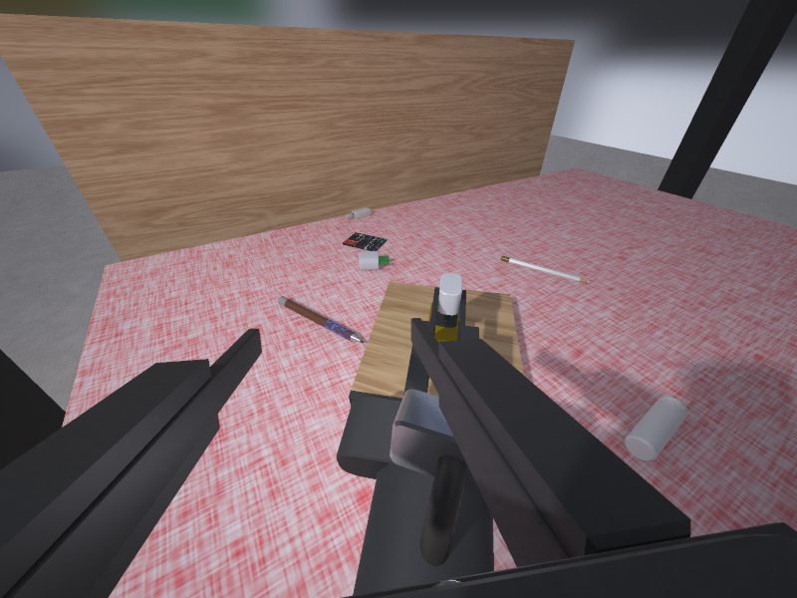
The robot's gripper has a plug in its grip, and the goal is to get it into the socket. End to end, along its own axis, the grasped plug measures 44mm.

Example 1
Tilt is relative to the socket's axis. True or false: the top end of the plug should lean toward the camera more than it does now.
False
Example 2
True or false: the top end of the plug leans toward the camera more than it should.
True
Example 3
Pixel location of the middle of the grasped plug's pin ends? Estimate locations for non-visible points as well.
[447, 315]
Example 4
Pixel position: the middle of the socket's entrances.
[446, 318]
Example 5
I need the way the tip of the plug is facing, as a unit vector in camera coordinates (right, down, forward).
[0.02, 0.71, 0.70]
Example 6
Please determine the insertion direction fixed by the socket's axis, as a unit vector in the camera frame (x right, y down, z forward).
[-0.01, 0.80, 0.60]
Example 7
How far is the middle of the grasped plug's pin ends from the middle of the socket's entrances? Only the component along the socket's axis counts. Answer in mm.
3 mm
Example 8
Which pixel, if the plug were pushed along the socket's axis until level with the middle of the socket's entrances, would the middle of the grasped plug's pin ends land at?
[447, 317]
